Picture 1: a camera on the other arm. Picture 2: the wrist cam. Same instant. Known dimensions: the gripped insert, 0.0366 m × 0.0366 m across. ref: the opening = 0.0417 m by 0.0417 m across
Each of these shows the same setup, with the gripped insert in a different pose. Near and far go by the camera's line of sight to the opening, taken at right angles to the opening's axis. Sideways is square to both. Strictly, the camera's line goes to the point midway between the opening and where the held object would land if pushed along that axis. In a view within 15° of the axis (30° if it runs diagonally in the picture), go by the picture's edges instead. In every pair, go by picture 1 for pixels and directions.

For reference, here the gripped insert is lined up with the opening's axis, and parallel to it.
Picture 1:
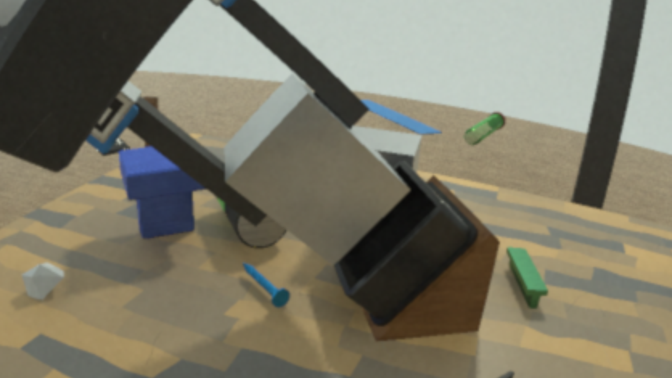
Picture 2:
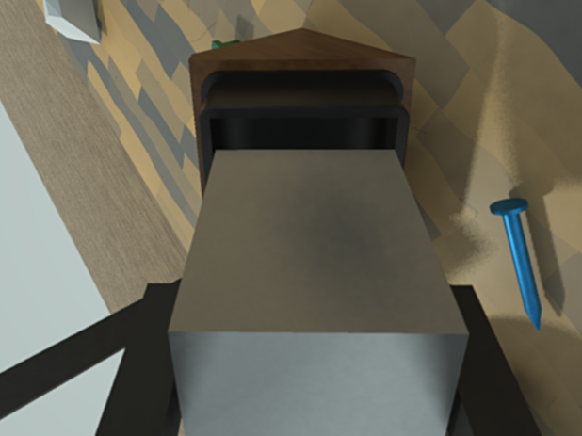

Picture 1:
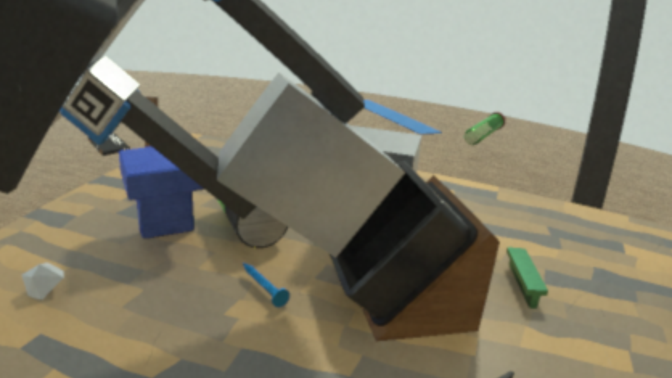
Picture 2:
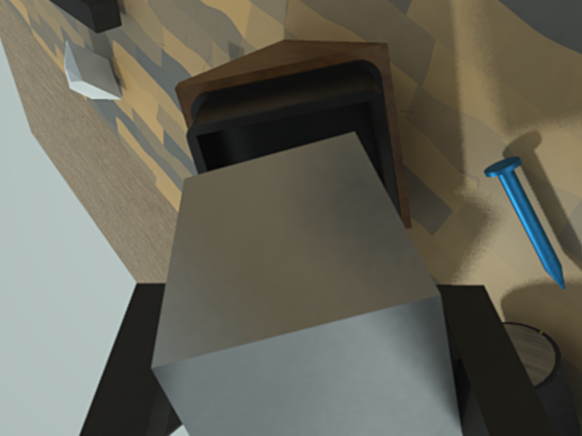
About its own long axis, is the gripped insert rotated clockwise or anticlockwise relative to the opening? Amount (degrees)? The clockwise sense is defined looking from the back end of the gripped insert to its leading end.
Anticlockwise, 2 degrees
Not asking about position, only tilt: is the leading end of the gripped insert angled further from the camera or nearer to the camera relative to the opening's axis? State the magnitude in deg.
Nearer, 4 degrees
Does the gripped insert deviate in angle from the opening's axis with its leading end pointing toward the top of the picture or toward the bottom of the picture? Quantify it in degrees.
Up, 5 degrees
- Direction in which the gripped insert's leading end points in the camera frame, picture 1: [0.76, 0.50, 0.42]

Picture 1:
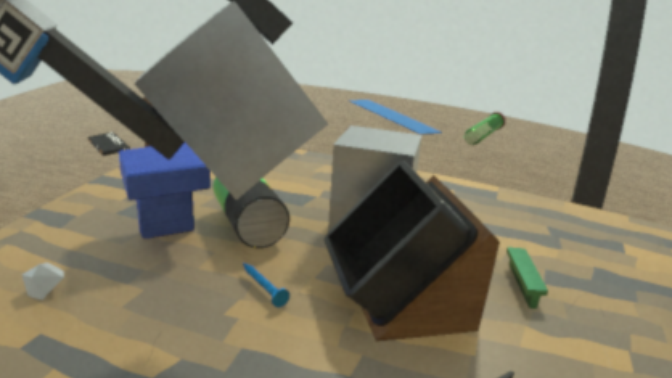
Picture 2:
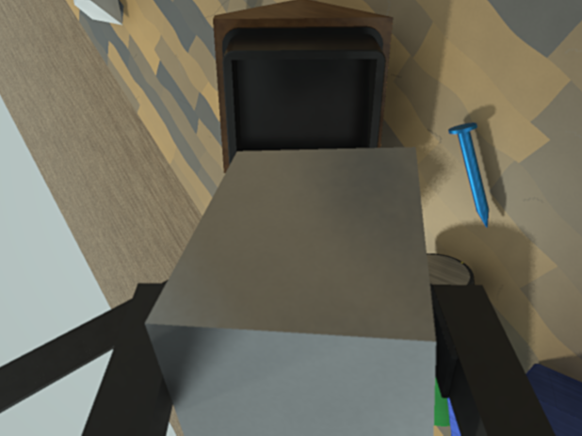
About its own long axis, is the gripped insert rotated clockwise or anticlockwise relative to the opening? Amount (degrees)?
Anticlockwise, 7 degrees
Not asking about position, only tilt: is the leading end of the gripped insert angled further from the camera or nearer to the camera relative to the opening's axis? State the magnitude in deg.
Further, 1 degree
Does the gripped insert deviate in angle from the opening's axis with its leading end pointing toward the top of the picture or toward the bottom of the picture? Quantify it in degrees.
Down, 10 degrees
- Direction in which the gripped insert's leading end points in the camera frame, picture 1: [0.55, 0.66, 0.51]

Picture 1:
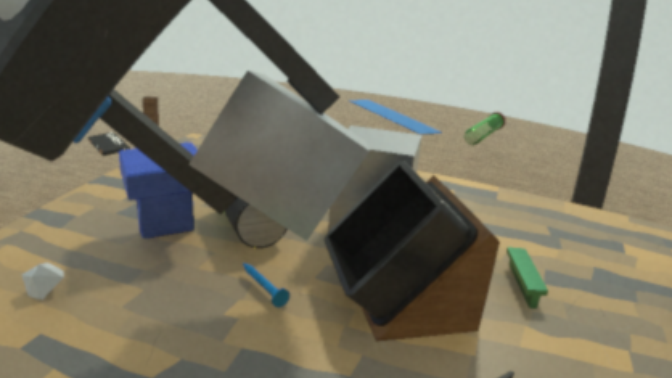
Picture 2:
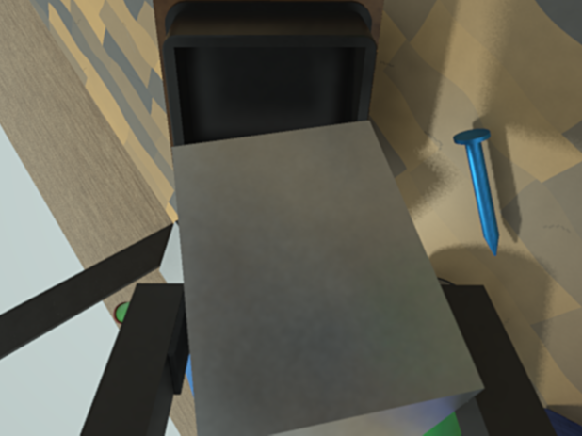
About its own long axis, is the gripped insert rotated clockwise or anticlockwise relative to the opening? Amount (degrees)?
Anticlockwise, 1 degree
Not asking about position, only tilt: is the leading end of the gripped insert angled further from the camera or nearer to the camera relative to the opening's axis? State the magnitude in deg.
Nearer, 19 degrees
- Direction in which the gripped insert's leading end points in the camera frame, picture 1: [0.82, 0.54, 0.18]

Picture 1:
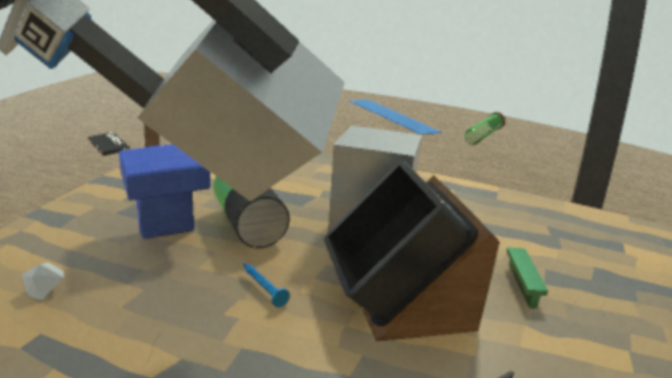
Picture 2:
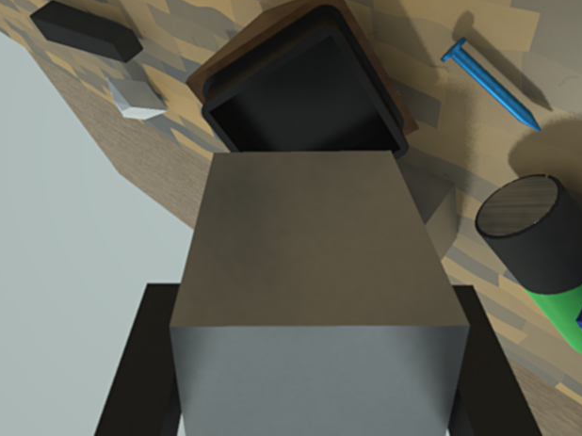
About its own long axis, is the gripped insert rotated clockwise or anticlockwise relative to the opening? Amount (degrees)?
Clockwise, 33 degrees
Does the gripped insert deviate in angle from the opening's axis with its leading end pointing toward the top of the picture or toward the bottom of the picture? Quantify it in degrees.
Up, 2 degrees
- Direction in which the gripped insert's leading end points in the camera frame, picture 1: [0.69, 0.52, 0.50]

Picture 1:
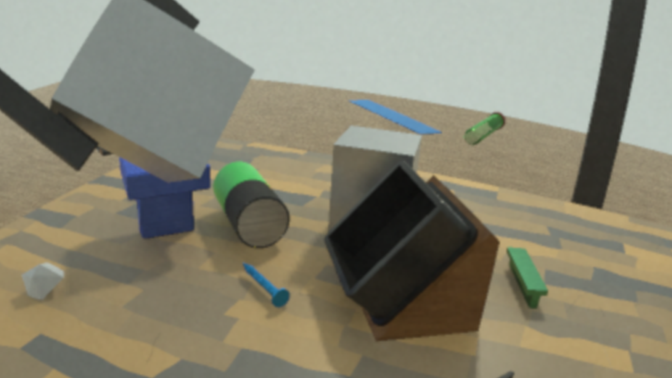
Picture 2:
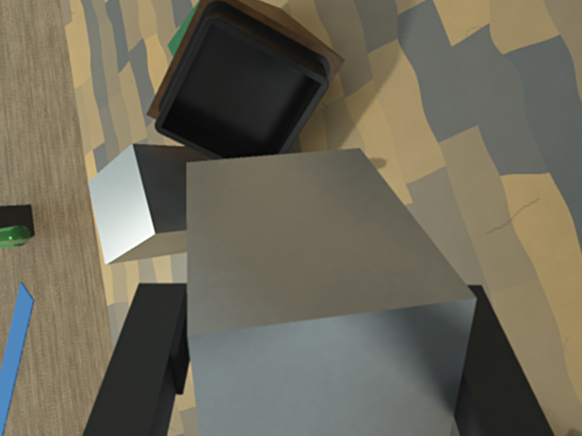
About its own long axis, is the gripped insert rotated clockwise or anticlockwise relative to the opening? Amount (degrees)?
Anticlockwise, 30 degrees
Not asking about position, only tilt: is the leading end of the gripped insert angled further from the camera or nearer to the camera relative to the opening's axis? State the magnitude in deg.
Further, 5 degrees
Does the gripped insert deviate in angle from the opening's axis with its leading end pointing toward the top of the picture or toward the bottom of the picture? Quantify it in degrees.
Up, 8 degrees
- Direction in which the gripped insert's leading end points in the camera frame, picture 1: [0.73, 0.40, 0.55]
